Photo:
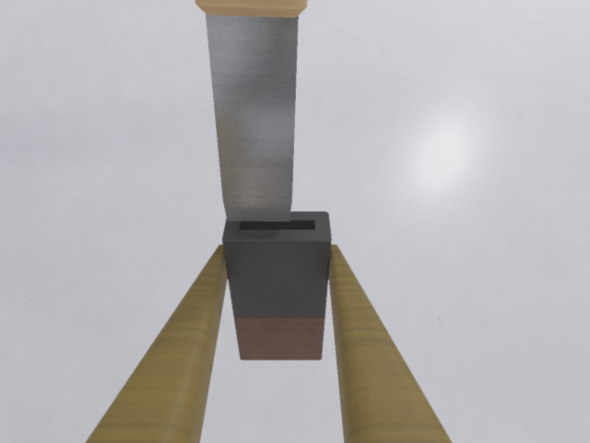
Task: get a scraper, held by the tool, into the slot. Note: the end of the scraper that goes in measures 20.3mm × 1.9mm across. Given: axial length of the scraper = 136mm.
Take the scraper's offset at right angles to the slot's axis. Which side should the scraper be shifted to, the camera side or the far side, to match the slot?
The camera side, 2.2 mm.
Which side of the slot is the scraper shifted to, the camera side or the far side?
The far side, 2.2 mm.
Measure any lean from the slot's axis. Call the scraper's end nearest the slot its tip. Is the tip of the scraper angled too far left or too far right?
Too far left
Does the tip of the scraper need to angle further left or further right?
Further right
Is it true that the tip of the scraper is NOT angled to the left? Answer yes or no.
no
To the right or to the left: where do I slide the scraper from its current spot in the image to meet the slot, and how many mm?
To the right, 5.7 mm
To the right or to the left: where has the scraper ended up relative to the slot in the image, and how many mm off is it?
To the left, 5.7 mm
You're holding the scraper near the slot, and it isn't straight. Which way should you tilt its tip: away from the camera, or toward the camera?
away
